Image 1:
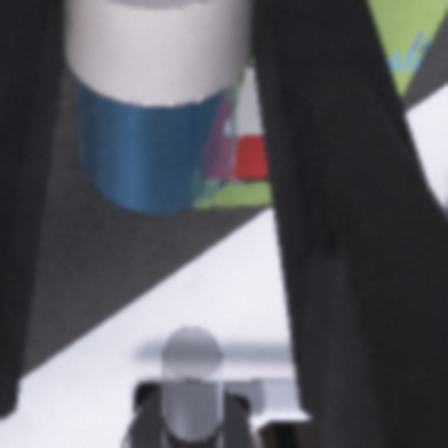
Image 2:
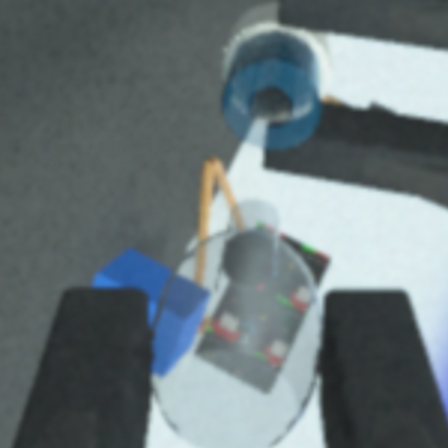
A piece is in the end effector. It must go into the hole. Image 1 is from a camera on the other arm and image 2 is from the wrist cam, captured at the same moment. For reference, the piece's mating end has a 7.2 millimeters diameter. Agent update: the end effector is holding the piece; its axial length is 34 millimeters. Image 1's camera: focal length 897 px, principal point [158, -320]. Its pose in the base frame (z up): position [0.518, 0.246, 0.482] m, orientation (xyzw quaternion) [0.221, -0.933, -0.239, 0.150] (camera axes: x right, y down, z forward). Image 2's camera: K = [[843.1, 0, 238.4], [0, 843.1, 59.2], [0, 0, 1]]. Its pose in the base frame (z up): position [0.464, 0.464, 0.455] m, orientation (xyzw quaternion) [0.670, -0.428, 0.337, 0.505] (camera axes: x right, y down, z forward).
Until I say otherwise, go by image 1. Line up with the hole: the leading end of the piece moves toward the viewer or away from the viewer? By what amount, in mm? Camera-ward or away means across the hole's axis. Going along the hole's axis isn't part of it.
0 mm
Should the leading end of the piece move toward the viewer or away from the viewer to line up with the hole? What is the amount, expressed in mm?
0 mm
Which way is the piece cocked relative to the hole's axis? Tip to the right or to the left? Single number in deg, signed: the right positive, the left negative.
-0.2
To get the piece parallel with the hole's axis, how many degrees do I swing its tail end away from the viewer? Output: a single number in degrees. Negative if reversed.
-0.4
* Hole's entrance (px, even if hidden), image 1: [158, 153]
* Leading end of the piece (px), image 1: [192, 353]
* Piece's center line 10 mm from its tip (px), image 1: [192, 420]
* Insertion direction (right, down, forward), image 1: [0.00, -0.97, -0.22]
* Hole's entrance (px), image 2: [270, 107]
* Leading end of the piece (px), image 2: [254, 218]
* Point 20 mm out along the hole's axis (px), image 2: [262, 167]
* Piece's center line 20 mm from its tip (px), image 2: [240, 314]
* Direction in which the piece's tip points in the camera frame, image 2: [0.10, -0.40, 0.91]
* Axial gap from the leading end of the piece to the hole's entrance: 27 mm
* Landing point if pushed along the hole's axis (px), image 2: [267, 127]
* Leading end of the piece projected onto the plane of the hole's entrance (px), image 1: [194, 152]
